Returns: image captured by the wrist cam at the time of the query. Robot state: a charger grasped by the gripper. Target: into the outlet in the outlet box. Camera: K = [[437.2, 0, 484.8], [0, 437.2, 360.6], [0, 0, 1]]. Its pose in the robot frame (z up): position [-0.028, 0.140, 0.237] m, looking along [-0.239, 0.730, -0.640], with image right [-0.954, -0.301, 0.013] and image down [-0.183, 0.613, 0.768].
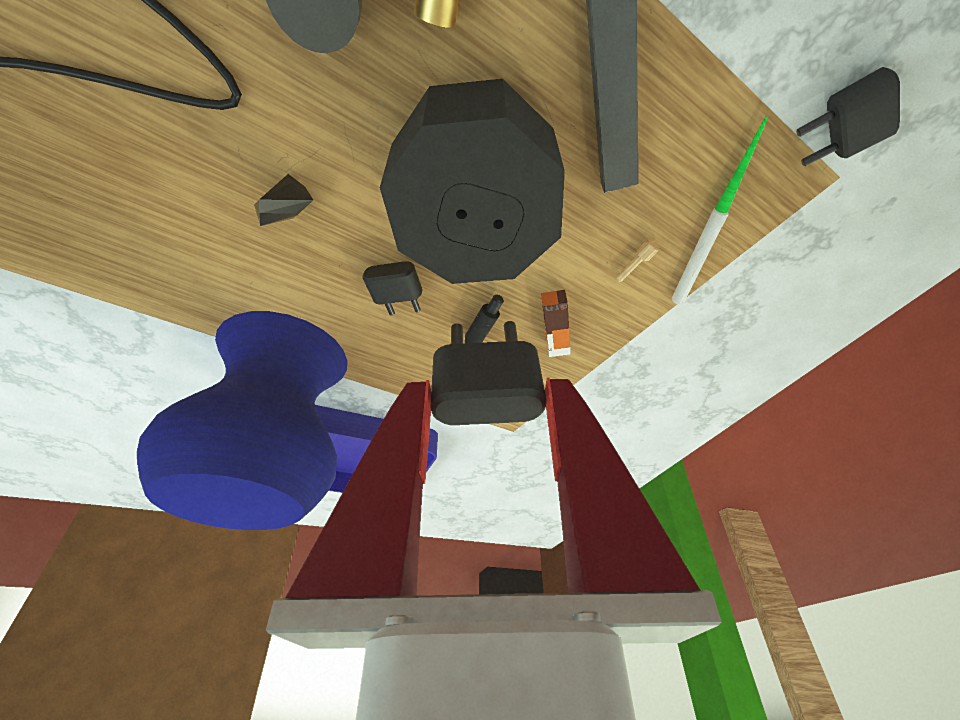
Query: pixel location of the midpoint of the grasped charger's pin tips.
(483, 325)
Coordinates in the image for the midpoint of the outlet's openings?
(480, 219)
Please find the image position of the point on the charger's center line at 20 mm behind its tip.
(486, 365)
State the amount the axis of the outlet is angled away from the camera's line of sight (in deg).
32
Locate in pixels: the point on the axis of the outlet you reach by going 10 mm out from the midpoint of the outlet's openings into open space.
(480, 231)
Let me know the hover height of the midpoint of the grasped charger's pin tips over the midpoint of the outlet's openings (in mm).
81
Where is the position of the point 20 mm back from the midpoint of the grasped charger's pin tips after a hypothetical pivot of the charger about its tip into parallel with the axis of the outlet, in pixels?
(483, 368)
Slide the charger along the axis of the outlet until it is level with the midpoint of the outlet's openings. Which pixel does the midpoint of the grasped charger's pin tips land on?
(481, 205)
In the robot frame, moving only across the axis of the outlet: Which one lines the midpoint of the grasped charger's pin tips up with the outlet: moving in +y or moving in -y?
+y
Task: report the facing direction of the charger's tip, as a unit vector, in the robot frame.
[0.01, 0.09, -1.00]
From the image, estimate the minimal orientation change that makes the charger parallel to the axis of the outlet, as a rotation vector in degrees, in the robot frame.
[-5, 0, 0]
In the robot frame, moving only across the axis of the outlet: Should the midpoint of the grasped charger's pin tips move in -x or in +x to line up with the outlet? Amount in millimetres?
2 mm -x
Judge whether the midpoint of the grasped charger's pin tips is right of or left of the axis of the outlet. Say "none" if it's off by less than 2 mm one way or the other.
none
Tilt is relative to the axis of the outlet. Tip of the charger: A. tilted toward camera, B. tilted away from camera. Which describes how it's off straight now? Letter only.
B
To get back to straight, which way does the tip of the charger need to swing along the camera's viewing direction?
Toward the camera
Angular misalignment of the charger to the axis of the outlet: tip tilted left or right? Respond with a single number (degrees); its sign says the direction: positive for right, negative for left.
-2
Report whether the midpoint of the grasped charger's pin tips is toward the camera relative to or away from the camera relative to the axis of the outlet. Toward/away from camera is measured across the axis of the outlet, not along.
Toward
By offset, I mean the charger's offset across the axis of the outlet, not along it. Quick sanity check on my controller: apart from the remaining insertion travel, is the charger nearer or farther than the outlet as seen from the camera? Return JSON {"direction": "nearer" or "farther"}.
{"direction": "nearer"}
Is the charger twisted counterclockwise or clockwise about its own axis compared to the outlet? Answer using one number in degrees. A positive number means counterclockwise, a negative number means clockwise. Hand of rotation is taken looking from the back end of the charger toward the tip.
18
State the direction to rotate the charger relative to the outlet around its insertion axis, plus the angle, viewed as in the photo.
clockwise, 18°
